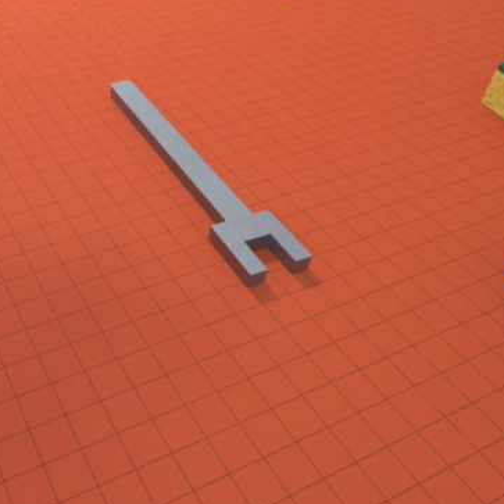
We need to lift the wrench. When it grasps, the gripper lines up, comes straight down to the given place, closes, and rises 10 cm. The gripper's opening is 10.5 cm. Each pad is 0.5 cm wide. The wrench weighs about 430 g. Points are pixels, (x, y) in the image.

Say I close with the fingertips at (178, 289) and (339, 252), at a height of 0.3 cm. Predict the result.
It swings in the fingers, since they grip too far from its center of mass.
